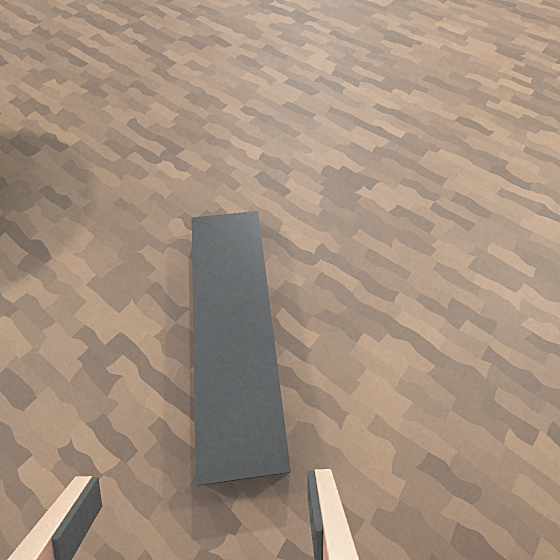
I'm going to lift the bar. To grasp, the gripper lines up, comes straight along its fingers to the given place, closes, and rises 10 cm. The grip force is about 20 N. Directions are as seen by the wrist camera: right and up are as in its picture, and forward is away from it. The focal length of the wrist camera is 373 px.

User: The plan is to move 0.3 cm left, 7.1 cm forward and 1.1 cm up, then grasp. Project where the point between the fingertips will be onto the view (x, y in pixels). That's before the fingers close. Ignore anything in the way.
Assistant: (226, 387)

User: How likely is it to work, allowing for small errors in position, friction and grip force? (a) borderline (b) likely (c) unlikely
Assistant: b
